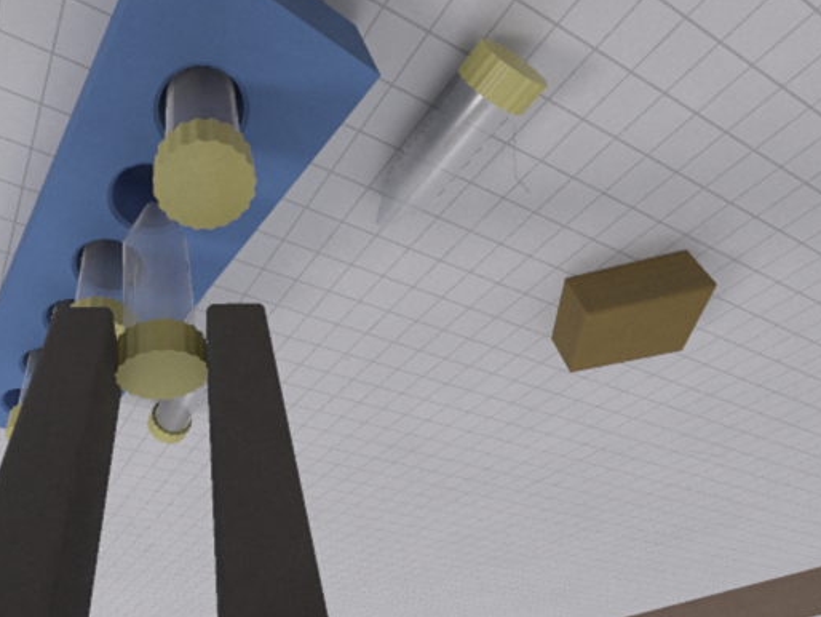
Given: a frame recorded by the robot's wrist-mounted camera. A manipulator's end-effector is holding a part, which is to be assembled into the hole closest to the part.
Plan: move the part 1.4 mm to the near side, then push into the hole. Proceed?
No. Tilt the part's back end 4° left and 5° to the near side, pivoting on its tip. Then make that move, and slide it straight in.
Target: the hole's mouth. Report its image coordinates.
x=149, y=200
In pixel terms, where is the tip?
x=153, y=208
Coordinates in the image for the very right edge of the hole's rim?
x=187, y=203
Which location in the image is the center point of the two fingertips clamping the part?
x=162, y=344
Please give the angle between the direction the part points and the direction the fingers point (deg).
19°
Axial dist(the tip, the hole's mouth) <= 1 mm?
yes
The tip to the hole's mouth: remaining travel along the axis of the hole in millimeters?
0.3 mm
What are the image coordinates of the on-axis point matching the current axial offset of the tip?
x=149, y=201
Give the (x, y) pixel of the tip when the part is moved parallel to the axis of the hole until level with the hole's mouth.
x=153, y=207
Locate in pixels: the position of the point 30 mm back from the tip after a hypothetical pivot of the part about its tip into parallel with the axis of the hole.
x=147, y=323
